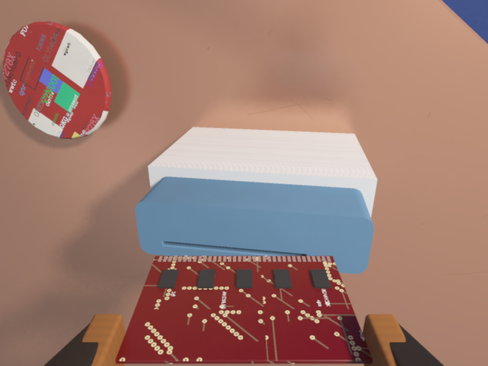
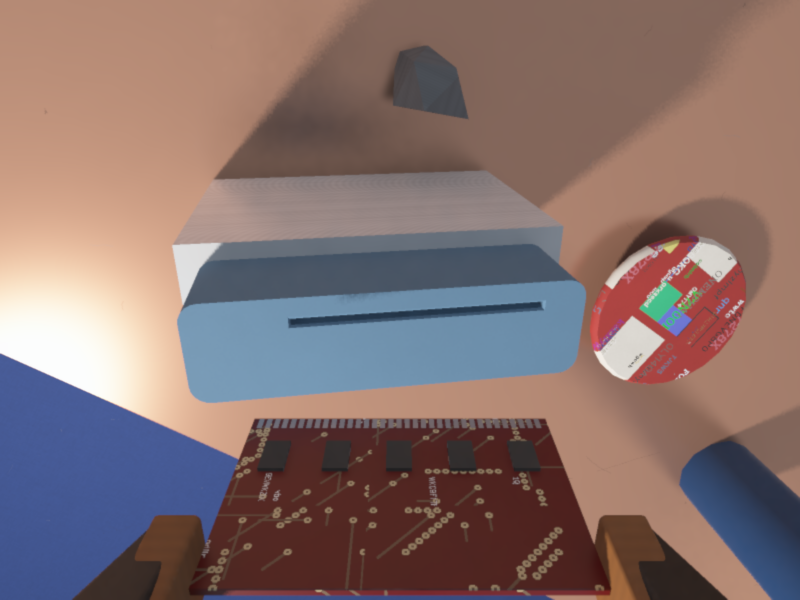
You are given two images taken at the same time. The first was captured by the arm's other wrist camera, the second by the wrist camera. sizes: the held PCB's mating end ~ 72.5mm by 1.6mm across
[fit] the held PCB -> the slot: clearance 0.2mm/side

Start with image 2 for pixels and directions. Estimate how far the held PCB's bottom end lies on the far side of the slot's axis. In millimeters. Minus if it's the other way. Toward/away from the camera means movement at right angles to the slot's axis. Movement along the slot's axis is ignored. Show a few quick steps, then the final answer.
Image 2: leading end at (399, 420), slot at (421, 313)
Image 1: leading end at (243, 257), slot at (232, 250)
Let g be the gap along the axis, d the offset away from image 2's camera, and s the offset to the right in image 2
s ≈ -14.4 mm
In image 2 it looks 22.4 mm out along the axis: 0.48 g + 0.88 d + 0.08 s = 22.4
In image 1 it looks 1.3 mm out along the axis: 0.59 g - 0.68 d + 0.43 s = 1.3
Solving: g = 26.7 mm, d = 12.2 mm
Answer: +12.2
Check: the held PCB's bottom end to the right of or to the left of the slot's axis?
left
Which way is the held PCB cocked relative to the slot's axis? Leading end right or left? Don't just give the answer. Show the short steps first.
Leading end at (399, 420)
30 mm back along its center line: (399, 510)
If it were straight, that would be at (423, 510)
The difference has a component of 21.8 px left
At about 4.95 px/mm, that's 21.8 / 4.95 = 4.4 mm
Its tail end leans asin(4.4 / 30) = 8° that way, so its leading end points right
Answer: right
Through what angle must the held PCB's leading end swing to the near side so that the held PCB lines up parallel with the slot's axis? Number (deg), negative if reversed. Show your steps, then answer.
Leading end at (399, 420)
30 mm back along its center line: (399, 510)
If it were straight, that would be at (423, 510)
The difference has a component of 5.8 px to the near side
At about 3.65 px/mm, that's 5.8 / 3.65 = 1.6 mm
Its tail end leans asin(1.6 / 30) = 3° that way, so its leading end points to the far side
Answer: +3
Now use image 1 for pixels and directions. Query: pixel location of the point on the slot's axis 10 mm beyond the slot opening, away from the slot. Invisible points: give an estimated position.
(228, 262)
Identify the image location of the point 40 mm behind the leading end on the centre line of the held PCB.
(243, 336)
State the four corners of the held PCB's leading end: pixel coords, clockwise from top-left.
(159, 255), (328, 255), (328, 258), (159, 258)
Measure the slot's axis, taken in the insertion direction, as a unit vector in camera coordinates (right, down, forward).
[0.16, -0.40, 0.90]
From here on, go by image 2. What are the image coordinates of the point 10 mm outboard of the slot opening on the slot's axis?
(428, 330)
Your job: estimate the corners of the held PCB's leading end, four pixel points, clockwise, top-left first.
(260, 418), (539, 418), (538, 423), (261, 423)
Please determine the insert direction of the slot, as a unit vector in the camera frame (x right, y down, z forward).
[-0.16, -0.41, 0.90]
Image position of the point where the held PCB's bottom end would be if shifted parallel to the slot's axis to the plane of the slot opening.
(385, 365)
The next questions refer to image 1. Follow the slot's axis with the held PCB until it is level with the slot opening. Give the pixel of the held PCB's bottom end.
(252, 224)
